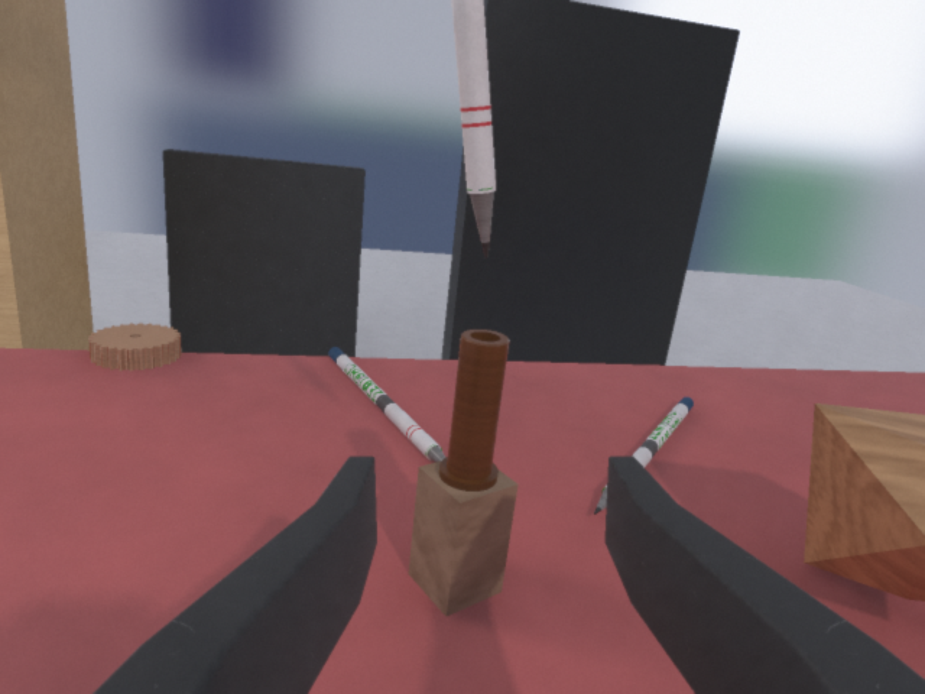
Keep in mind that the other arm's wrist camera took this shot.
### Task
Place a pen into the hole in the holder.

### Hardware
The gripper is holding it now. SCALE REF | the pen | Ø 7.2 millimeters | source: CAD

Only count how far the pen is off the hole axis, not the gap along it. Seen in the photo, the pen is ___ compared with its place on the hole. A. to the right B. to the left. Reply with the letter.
B
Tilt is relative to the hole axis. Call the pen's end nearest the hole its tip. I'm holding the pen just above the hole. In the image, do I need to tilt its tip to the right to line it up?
No
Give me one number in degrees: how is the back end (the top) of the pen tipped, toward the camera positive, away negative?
+4.1°
